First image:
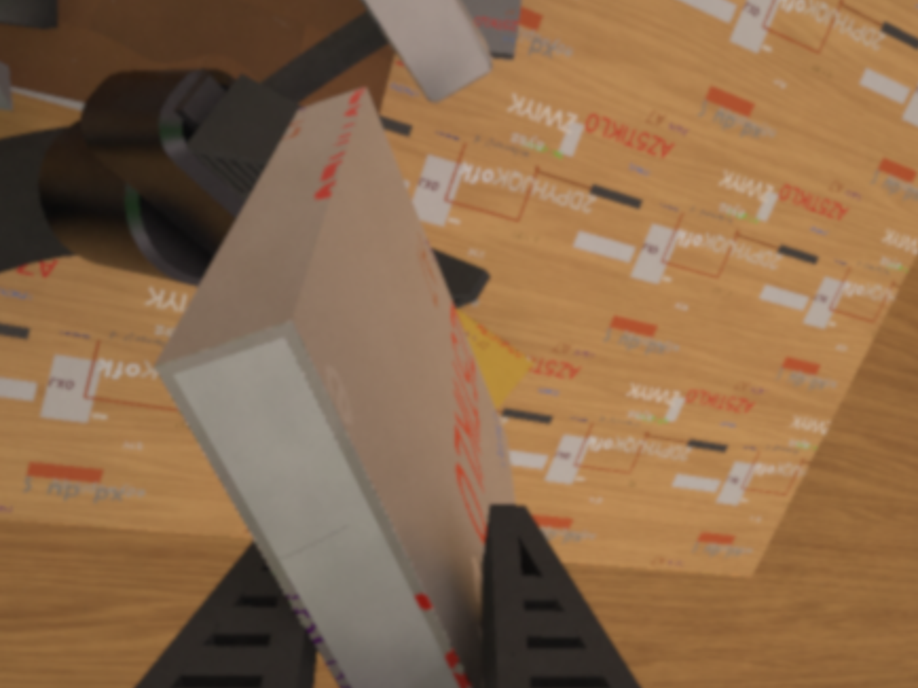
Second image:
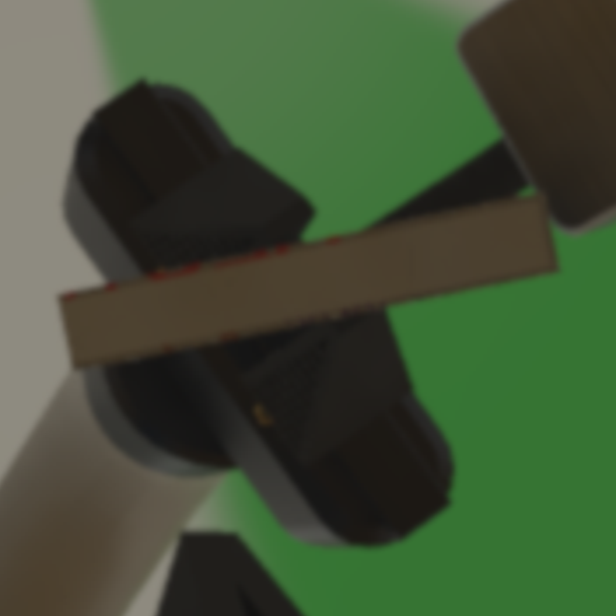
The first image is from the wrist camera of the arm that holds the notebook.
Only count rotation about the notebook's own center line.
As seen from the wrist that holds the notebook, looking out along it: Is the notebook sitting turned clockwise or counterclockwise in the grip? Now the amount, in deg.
counterclockwise, 24°

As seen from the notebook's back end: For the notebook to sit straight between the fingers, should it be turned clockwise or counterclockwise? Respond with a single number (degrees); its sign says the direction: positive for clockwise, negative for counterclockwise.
24

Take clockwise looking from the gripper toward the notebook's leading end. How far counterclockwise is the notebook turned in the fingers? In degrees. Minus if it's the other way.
24
